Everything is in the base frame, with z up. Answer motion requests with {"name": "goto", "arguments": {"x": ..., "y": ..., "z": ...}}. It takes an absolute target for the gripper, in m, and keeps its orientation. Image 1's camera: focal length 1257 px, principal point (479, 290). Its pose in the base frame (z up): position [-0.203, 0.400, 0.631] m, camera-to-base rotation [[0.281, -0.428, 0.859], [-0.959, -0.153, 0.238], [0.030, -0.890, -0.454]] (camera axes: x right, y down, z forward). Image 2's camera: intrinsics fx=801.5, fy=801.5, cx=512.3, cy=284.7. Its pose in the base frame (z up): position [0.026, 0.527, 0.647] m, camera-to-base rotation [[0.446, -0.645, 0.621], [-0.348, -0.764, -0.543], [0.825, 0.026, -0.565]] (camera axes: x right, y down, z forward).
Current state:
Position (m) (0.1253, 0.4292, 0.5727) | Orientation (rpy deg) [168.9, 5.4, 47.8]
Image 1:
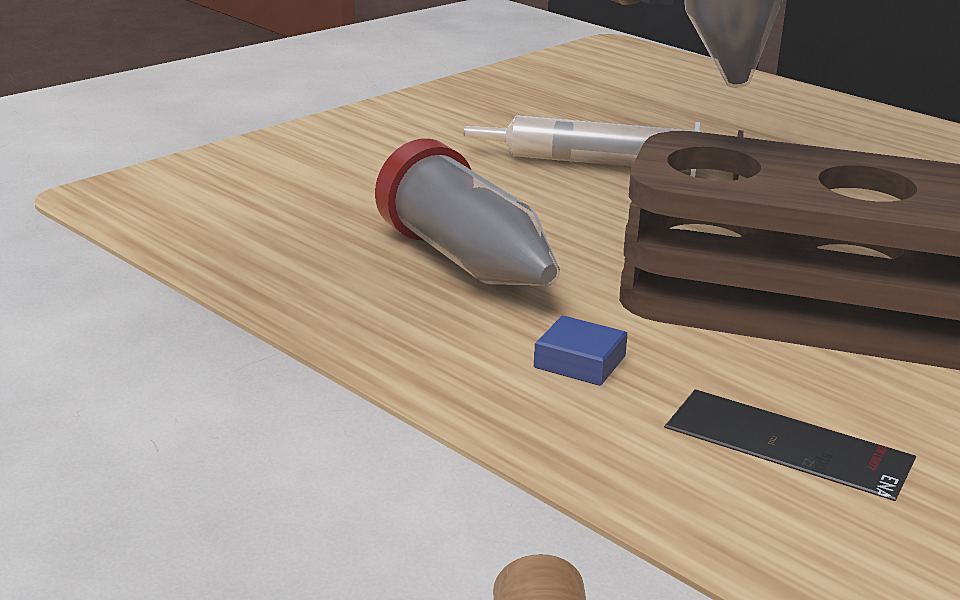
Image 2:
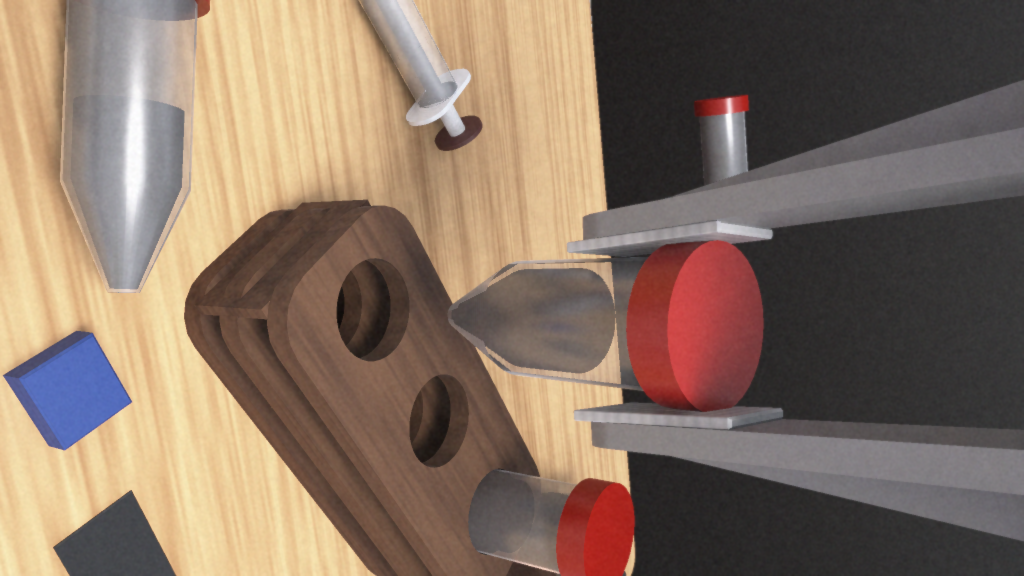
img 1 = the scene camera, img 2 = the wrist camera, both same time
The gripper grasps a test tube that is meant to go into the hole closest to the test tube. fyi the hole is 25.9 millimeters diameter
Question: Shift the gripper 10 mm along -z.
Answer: {"name": "goto", "arguments": {"x": 0.1253, "y": 0.4292, "z": 0.5627}}

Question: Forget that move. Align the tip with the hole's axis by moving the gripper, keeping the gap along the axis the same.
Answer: {"name": "goto", "arguments": {"x": 0.1217, "y": 0.4328, "z": 0.5727}}
